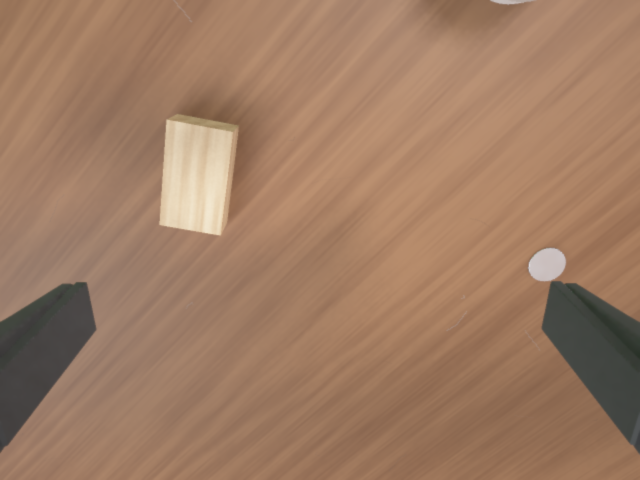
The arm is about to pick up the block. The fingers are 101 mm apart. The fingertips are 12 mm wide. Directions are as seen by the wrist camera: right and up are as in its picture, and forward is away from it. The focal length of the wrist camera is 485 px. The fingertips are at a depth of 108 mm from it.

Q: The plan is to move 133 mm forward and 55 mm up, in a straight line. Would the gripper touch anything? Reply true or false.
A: true

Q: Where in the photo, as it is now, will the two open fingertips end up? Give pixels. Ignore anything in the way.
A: (217, 159) and (420, 158)

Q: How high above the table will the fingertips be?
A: 9 mm
